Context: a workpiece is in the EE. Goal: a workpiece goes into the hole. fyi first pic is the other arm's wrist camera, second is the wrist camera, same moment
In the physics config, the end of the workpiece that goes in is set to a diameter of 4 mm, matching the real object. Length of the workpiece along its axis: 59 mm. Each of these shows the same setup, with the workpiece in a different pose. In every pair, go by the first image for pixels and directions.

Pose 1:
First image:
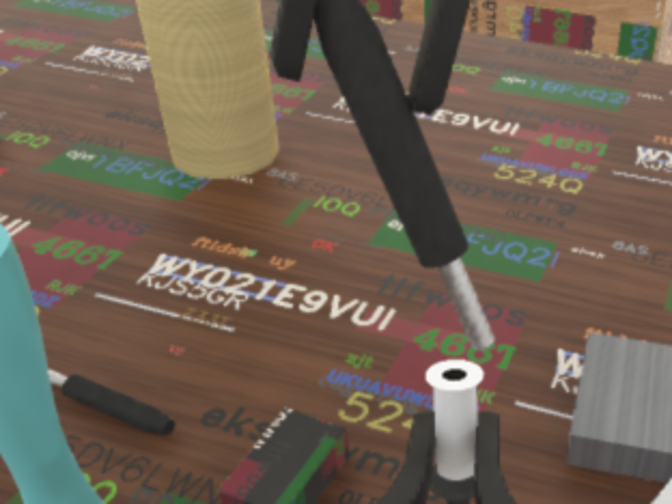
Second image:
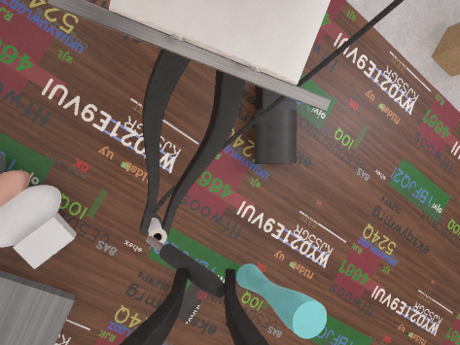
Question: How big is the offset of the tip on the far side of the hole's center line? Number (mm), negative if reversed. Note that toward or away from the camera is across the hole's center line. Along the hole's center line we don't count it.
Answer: -0.6
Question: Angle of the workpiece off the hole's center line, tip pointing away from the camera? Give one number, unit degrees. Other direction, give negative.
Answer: 6
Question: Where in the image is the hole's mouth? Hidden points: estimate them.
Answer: (454, 375)
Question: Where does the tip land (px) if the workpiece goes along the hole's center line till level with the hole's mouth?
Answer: (484, 376)

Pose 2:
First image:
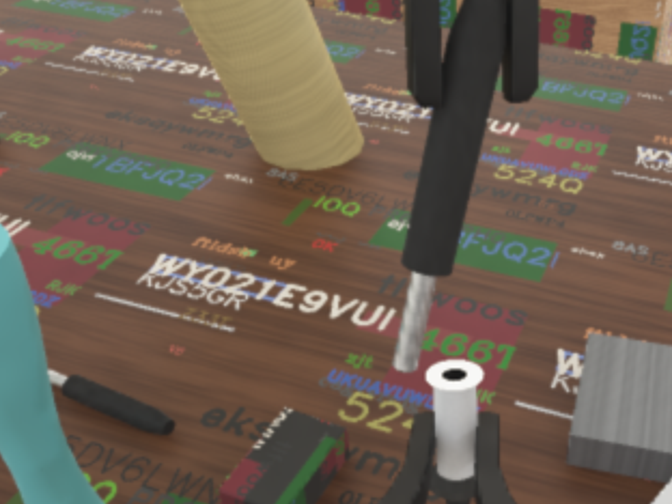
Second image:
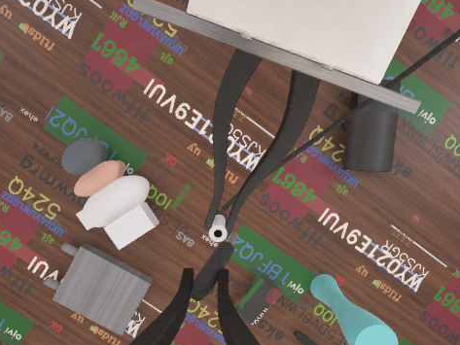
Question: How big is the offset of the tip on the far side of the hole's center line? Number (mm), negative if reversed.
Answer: -2.6
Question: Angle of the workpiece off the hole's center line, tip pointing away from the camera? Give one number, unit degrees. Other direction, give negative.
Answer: -3
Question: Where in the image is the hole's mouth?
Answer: (454, 375)
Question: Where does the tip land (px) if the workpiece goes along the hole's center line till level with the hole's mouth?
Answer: (404, 385)

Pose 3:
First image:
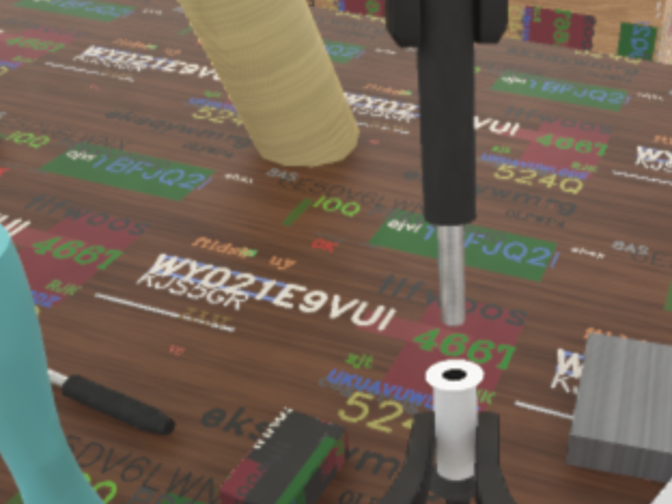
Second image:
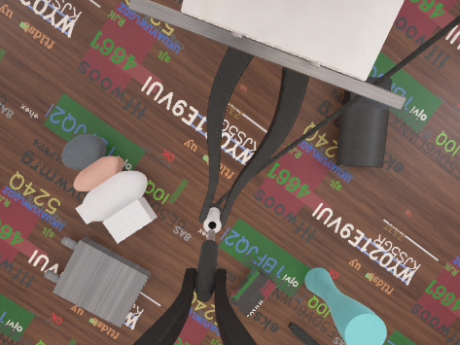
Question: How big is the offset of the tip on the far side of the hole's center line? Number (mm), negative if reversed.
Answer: 0.0
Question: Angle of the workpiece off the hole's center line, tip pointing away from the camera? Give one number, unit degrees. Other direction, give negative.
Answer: 0
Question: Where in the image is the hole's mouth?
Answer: (454, 375)
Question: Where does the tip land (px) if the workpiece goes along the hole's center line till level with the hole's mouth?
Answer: (454, 375)

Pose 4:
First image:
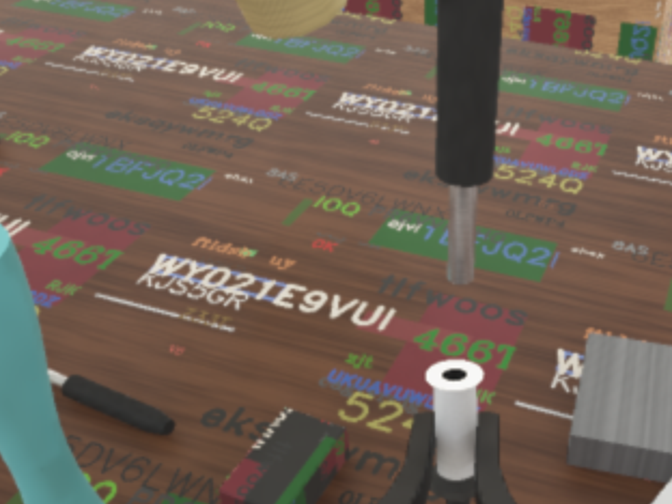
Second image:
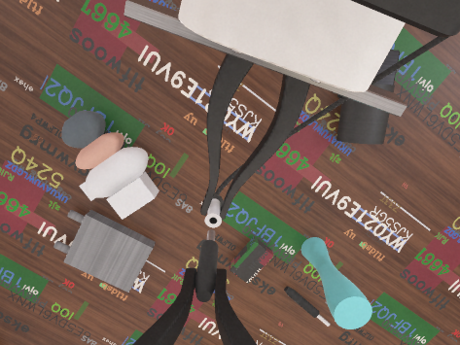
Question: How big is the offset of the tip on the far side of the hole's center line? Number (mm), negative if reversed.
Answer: -4.9
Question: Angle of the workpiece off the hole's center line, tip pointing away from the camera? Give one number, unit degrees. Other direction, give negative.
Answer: 11
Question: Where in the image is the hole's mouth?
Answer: (454, 375)
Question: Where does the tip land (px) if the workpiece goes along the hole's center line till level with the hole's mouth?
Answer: (462, 390)

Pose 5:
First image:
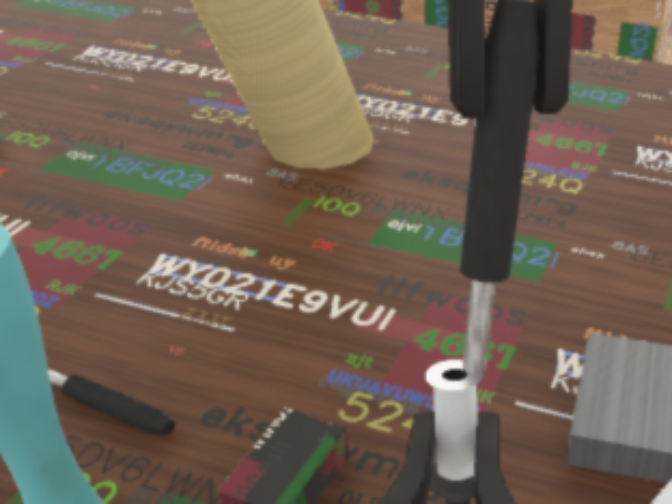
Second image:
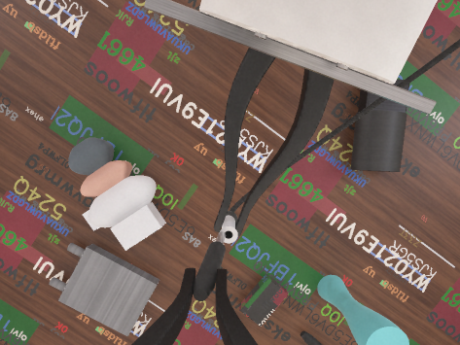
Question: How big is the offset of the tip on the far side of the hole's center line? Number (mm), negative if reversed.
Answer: 0.8
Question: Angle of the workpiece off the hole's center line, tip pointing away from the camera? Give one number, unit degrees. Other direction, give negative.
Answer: 0
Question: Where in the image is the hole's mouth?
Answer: (454, 375)
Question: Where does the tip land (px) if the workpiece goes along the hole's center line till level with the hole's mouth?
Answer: (473, 372)
